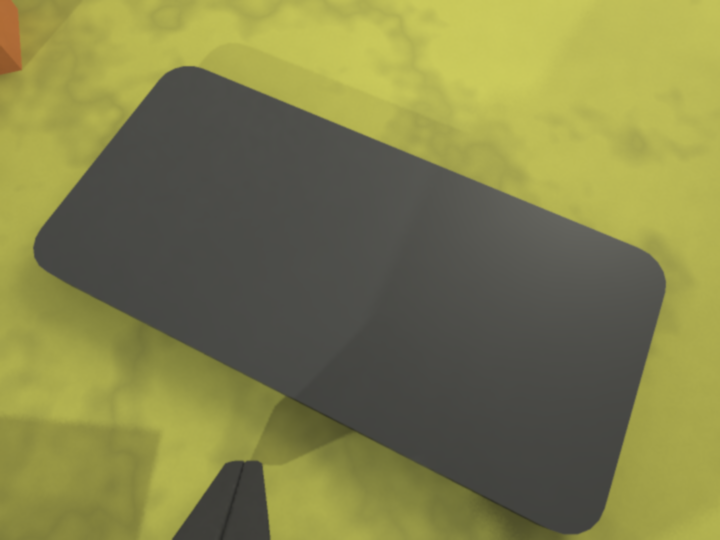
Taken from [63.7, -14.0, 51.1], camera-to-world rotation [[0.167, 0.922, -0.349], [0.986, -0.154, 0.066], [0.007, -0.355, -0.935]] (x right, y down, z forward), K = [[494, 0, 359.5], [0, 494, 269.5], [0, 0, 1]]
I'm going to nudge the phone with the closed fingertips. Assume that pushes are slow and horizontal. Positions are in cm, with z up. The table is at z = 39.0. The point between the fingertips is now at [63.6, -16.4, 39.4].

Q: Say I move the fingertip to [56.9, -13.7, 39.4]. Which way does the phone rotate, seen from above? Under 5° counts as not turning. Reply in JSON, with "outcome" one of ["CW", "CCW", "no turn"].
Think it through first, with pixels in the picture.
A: The push goes from [246, 471] to [322, 187].
In the picture, it goes mostly up.
The center of mass is at [347, 266].
The push's line passes left of the center of mass.
Pushing up, left of the center of mass, turns it clockwise.
Answer: {"outcome": "CW"}

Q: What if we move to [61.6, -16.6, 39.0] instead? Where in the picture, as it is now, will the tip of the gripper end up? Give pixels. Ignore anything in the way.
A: [231, 383]
